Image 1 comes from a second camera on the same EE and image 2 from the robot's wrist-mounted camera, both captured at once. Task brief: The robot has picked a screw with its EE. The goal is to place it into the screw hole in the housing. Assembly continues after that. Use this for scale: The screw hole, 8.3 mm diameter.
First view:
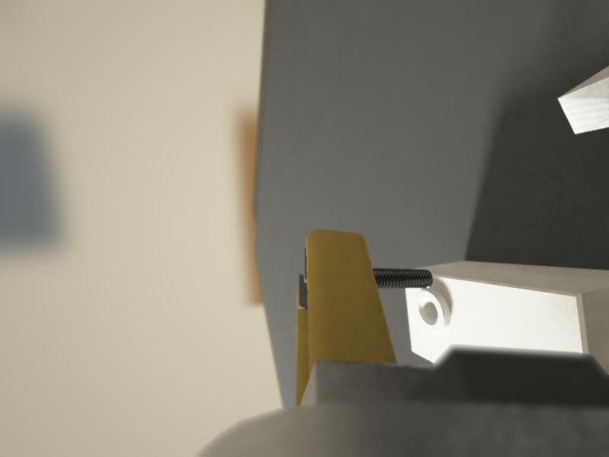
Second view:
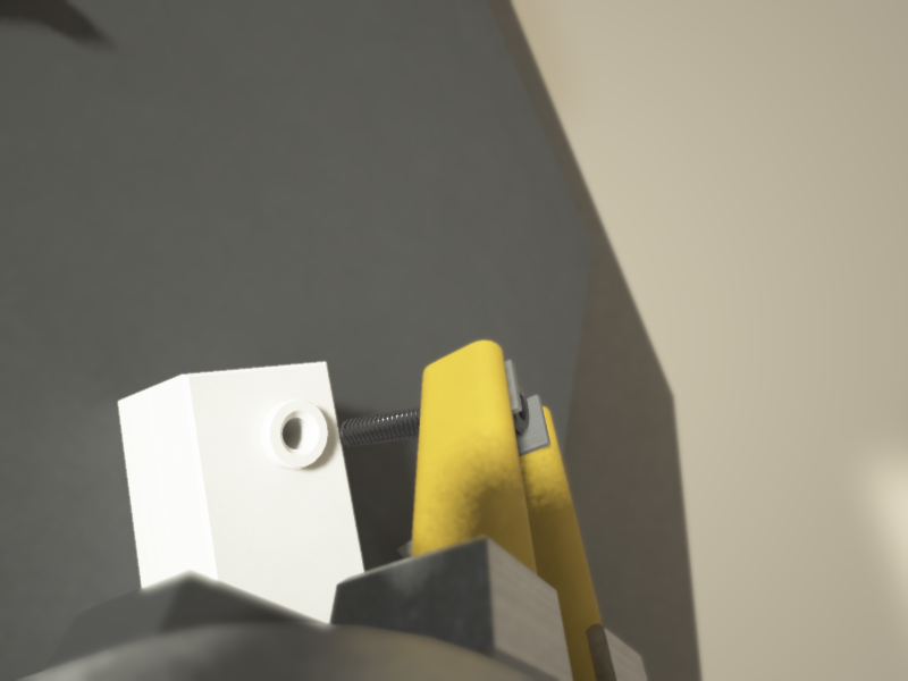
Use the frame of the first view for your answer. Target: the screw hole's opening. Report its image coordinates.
(427, 311)
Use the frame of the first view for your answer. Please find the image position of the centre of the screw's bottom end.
(426, 278)
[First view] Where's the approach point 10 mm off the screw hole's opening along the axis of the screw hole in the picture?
(408, 315)
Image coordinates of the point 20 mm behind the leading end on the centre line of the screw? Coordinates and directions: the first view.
(385, 278)
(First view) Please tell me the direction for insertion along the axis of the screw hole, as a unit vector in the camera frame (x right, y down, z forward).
[0.95, -0.08, 0.31]
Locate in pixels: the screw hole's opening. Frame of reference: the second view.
(300, 432)
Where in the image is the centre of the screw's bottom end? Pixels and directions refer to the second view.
(349, 433)
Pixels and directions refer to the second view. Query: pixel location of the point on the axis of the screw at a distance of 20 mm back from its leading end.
(407, 424)
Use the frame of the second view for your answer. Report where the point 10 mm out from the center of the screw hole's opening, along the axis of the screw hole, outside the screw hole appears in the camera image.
(324, 428)
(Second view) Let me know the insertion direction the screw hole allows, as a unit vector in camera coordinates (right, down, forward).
[-0.81, 0.23, 0.54]
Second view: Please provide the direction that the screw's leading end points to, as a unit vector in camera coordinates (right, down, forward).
[-0.88, 0.21, 0.42]
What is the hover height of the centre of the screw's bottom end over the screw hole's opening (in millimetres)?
2 mm
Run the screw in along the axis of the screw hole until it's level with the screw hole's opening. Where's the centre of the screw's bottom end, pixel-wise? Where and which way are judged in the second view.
(345, 433)
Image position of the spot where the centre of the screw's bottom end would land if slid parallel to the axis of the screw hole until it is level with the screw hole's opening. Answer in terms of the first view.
(429, 278)
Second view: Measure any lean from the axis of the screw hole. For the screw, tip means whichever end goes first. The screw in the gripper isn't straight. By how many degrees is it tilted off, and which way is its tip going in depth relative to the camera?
8°, tip toward the camera
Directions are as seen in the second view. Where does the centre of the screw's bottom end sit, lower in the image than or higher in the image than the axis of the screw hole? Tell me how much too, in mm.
lower, 2 mm
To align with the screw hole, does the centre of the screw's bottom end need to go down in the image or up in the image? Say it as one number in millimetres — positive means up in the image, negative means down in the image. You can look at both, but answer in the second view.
2
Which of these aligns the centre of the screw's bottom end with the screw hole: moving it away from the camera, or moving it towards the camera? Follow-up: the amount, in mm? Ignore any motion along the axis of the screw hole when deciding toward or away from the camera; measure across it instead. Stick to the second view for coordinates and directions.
towards, 15 mm
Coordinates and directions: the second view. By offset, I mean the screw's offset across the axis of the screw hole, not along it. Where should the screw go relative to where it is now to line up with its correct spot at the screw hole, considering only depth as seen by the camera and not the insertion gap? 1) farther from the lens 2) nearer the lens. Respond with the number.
2
